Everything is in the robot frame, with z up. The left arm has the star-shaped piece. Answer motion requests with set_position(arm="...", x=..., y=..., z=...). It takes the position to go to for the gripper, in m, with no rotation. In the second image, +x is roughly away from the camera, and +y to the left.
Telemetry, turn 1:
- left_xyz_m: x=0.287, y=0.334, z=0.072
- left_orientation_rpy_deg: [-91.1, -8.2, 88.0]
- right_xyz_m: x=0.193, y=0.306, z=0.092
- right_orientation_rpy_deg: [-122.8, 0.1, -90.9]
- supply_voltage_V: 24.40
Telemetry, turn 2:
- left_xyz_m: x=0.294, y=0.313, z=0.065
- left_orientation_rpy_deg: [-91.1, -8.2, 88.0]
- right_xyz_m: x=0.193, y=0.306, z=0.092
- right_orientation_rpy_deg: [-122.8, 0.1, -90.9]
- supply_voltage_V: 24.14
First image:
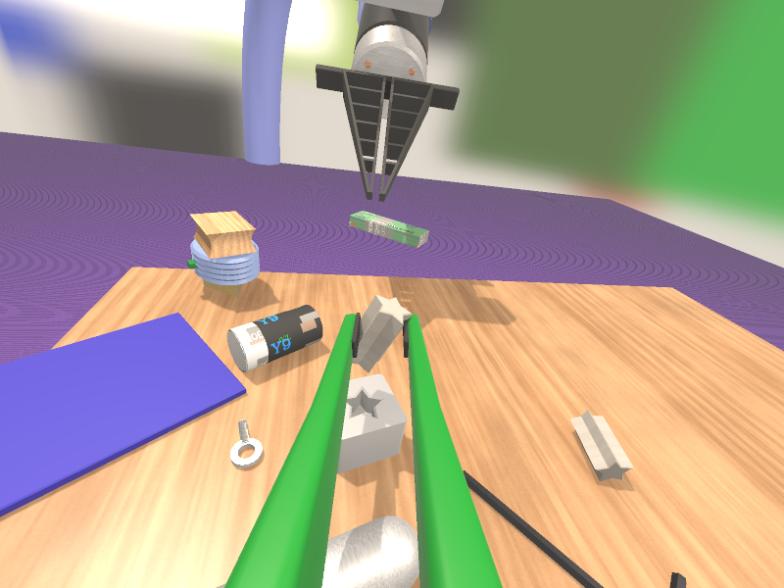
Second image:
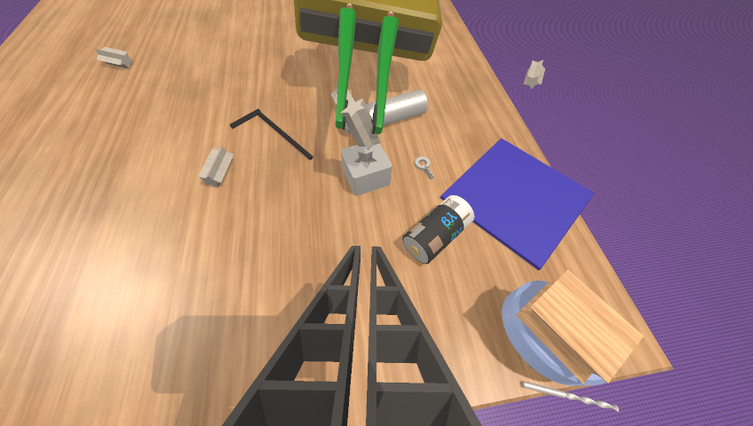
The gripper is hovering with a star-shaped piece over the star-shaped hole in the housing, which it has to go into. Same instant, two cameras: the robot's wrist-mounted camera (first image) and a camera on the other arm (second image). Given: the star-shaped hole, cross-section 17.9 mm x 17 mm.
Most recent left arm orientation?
[-91.1, -8.2, 88.0]

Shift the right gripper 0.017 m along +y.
set_position(arm="right", x=0.193, y=0.323, z=0.092)
